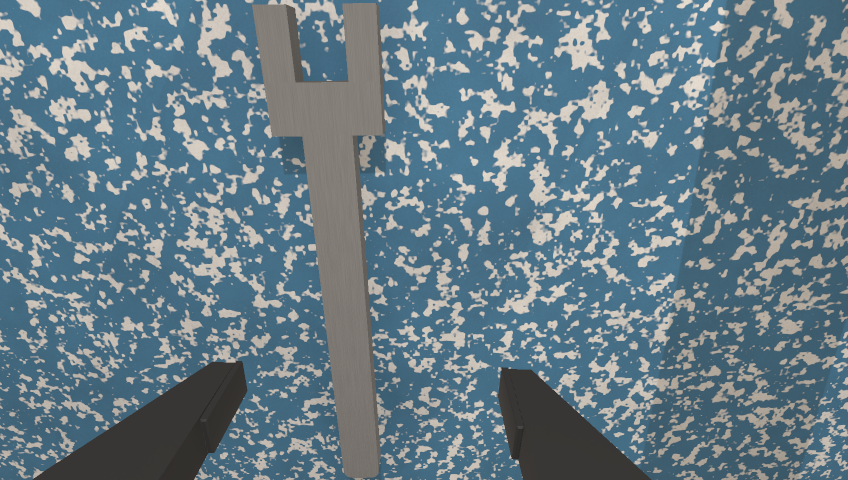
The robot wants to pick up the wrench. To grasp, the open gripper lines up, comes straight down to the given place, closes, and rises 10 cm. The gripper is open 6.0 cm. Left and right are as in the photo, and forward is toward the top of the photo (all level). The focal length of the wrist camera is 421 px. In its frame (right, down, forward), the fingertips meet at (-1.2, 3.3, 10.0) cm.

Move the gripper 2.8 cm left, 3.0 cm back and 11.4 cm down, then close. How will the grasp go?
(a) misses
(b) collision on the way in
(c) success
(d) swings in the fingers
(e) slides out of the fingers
c

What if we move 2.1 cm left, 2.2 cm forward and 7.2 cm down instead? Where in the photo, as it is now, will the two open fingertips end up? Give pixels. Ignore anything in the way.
(255, 195) and (416, 199)

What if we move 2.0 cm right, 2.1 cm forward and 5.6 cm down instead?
(357, 211) and (535, 216)

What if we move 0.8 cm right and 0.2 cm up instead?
(277, 381) and (536, 387)

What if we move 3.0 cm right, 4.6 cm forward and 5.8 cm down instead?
(386, 136) and (572, 141)
